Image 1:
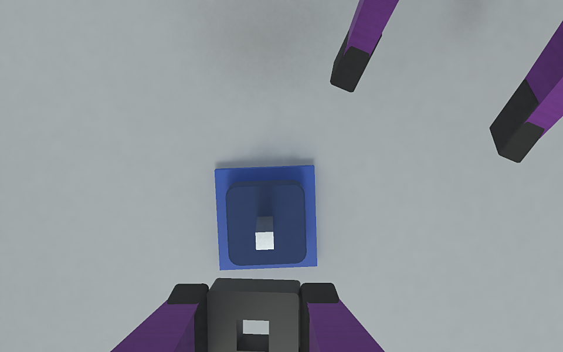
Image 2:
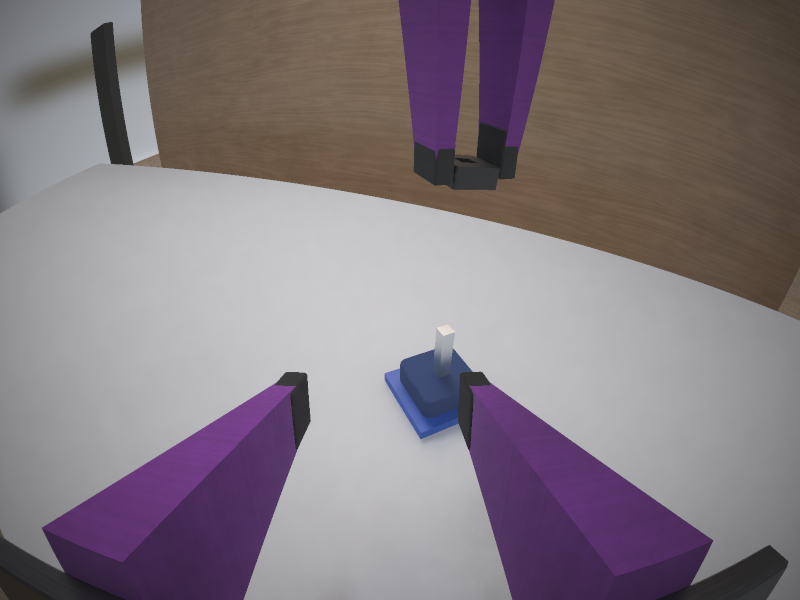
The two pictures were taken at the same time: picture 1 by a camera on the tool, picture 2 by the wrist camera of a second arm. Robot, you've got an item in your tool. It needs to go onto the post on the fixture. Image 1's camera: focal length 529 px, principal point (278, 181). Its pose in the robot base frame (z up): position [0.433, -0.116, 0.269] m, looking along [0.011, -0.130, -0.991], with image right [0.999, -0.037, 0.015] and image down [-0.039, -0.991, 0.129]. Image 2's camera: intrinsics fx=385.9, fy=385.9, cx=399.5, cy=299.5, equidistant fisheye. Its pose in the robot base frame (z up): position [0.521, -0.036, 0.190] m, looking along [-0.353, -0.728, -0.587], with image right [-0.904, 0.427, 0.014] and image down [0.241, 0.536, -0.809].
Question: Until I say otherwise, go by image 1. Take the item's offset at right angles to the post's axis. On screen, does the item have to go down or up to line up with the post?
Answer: Up

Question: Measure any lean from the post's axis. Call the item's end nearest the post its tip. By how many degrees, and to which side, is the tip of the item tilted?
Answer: 6.2° to the right

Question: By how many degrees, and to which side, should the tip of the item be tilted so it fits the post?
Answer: 6.2° to the left

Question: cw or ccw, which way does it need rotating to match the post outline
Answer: ccw

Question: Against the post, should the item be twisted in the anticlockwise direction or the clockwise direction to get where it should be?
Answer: anticlockwise
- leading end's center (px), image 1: (257, 319)
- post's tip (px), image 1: (264, 240)
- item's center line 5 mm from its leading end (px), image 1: (255, 327)
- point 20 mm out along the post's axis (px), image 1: (264, 253)
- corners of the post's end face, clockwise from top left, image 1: (255, 232), (273, 231), (273, 249), (256, 249)
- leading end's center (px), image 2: (461, 182)
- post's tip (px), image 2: (445, 329)
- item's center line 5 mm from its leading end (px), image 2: (463, 171)
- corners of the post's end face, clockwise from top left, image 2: (436, 327), (448, 324), (455, 332), (443, 335)
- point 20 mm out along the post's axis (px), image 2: (449, 300)
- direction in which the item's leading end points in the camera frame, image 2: [-0.11, 0.83, 0.54]
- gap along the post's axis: 82.3 mm
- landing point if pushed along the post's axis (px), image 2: (446, 328)
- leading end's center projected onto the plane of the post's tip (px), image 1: (262, 242)

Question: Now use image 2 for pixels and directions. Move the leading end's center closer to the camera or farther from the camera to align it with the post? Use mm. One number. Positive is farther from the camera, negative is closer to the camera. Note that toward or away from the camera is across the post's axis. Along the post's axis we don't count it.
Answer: -1.1

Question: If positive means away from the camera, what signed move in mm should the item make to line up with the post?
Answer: -1.1 mm

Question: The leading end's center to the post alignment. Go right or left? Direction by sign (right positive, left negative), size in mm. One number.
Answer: -0.4

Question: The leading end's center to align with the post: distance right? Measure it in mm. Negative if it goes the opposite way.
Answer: -0.4
